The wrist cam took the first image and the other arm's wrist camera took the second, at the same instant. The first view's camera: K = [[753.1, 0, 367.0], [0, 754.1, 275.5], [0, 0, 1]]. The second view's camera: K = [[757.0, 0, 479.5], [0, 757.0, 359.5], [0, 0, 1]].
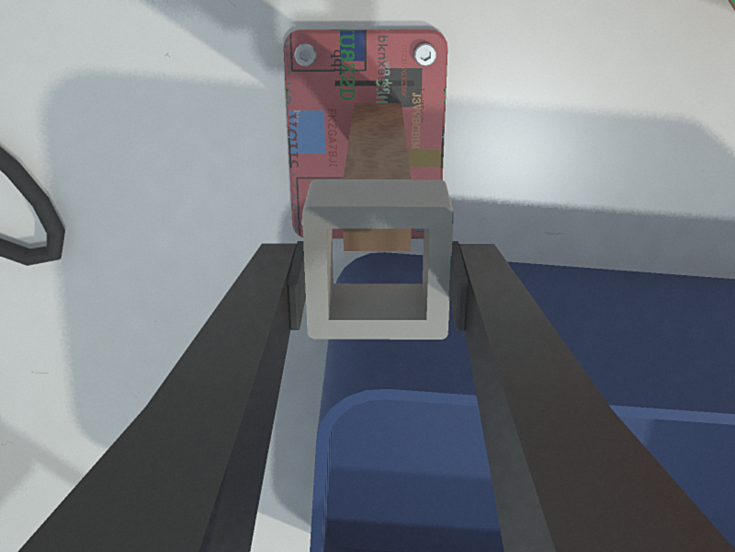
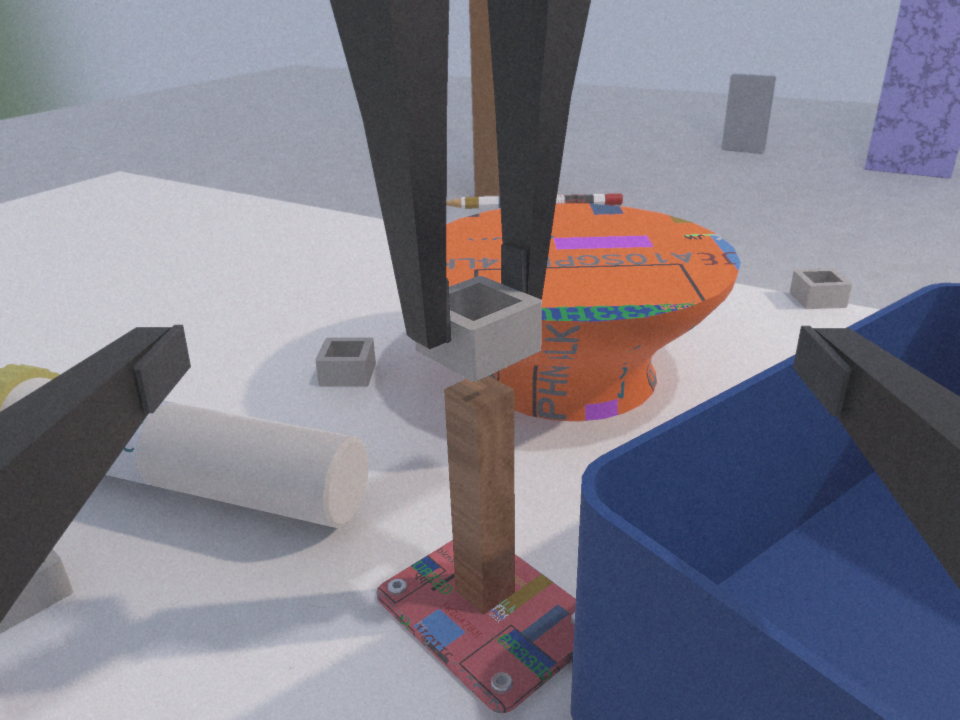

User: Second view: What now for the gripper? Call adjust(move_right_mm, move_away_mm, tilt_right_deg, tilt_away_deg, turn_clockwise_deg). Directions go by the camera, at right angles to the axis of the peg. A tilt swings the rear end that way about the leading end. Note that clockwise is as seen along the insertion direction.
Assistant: adjust(-0.1, -0.1, 0, 0, 0)
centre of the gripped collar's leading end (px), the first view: (377, 242)
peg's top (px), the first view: (377, 219)
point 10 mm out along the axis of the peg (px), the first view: (377, 241)
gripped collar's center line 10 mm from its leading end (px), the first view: (377, 268)
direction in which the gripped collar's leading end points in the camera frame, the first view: [0.02, -0.42, 0.91]
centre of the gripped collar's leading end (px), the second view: (478, 350)
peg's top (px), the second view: (479, 389)
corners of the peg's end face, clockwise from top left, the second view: (444, 389), (480, 371), (514, 389), (476, 408)
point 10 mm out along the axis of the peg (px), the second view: (477, 352)
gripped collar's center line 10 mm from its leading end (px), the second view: (476, 311)
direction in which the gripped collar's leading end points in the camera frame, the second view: [0.03, 0.88, 0.48]
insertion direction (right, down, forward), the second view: [0.03, 0.88, 0.48]
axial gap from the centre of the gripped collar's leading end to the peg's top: 10.4 mm
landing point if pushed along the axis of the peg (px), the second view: (479, 389)
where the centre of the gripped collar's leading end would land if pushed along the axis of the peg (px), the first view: (378, 219)
